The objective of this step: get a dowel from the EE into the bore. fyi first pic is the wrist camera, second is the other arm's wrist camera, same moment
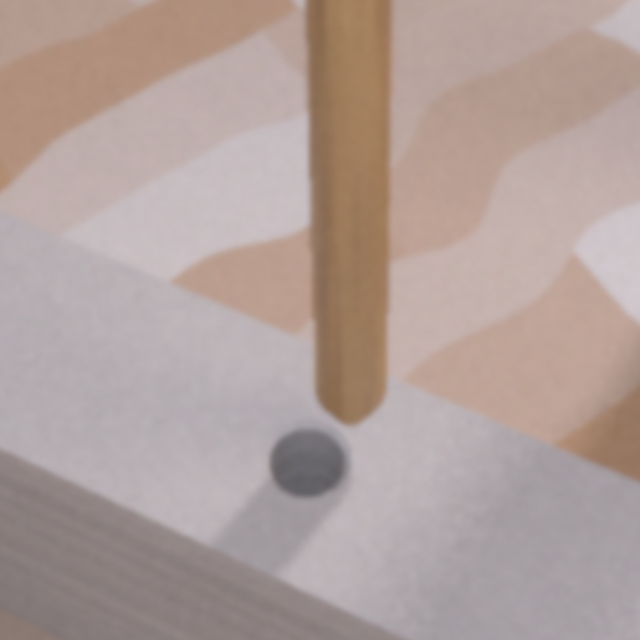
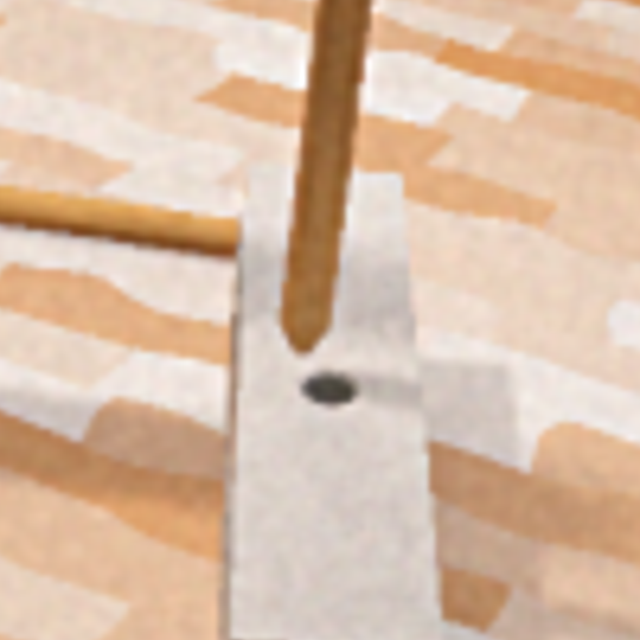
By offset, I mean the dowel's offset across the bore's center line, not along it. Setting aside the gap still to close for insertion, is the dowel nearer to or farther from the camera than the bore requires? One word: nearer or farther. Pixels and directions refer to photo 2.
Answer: farther
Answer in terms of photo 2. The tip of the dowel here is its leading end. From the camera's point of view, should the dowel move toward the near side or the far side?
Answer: Toward the near side.
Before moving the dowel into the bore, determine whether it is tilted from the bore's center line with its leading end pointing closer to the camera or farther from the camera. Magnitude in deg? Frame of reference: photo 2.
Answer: Farther, 1°
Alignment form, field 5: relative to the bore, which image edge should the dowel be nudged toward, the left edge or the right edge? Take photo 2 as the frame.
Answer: Right edge
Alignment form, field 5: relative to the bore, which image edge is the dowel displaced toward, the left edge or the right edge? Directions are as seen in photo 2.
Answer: Left edge
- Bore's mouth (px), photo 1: [307, 458]
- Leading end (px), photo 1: [350, 412]
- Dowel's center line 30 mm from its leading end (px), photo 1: [349, 138]
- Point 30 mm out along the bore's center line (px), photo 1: [309, 191]
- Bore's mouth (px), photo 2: [329, 387]
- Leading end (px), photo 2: [301, 348]
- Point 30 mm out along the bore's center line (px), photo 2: [362, 114]
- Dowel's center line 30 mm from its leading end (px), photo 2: [335, 76]
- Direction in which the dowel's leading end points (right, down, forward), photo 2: [-0.07, 0.82, 0.57]
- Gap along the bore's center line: 3.0 mm
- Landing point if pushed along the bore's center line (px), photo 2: [298, 373]
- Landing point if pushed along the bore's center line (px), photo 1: [350, 436]
